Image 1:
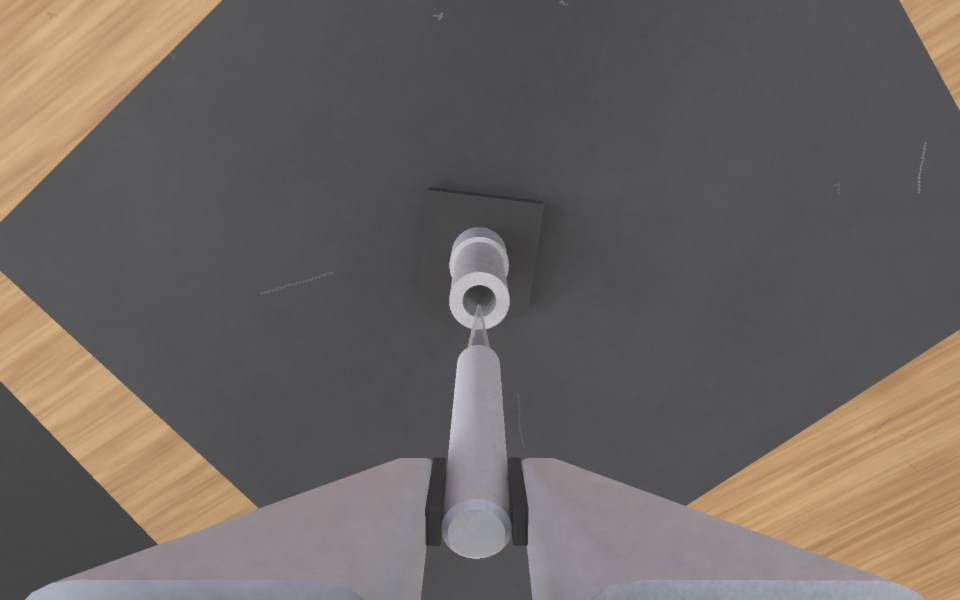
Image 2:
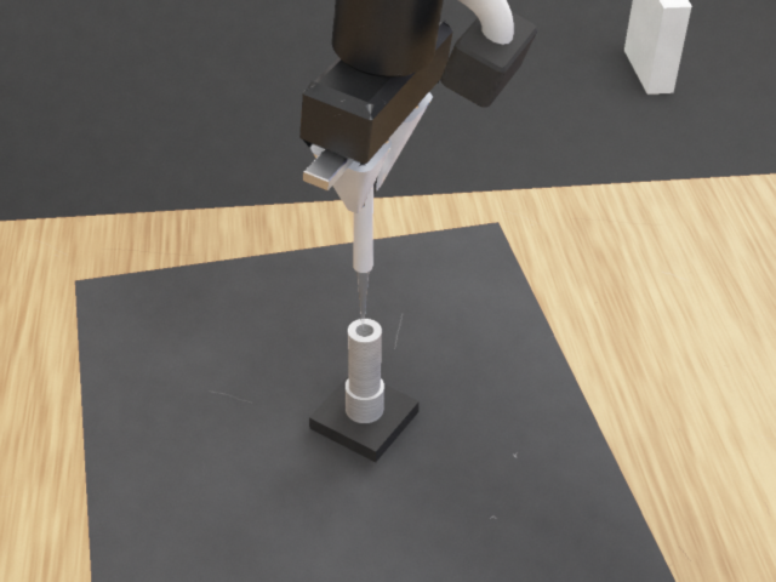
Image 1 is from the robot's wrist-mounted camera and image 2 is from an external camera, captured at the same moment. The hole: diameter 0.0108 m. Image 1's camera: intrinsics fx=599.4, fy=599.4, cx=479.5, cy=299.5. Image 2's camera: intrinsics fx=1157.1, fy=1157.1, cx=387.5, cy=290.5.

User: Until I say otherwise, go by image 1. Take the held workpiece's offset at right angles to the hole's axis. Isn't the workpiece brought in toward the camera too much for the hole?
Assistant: No
